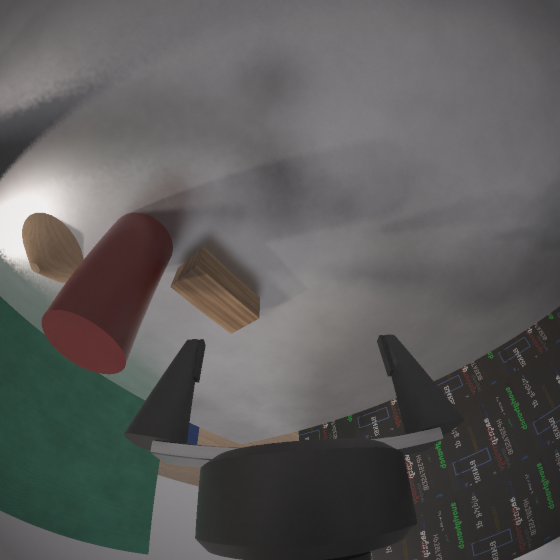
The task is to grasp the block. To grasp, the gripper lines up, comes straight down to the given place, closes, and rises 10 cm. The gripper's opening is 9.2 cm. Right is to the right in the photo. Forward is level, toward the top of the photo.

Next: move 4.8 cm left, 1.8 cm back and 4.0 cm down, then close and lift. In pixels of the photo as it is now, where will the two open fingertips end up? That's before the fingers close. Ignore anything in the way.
[153, 311] and [285, 311]

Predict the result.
The fingers miss it, and close on air.

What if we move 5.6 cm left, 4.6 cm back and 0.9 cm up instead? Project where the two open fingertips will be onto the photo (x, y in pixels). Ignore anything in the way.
[138, 390] and [274, 397]

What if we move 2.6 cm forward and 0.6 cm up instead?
[192, 316] and [394, 312]

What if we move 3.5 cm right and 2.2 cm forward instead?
[270, 312] and [445, 305]

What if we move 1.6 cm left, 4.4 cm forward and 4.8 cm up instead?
[111, 371] and [403, 371]

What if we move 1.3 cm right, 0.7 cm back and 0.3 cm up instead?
[229, 354] and [396, 347]

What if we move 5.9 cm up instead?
[187, 452] and [408, 441]

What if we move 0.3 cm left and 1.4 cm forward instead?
[194, 324] and [378, 321]

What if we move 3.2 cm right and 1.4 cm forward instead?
[264, 323] and [436, 316]
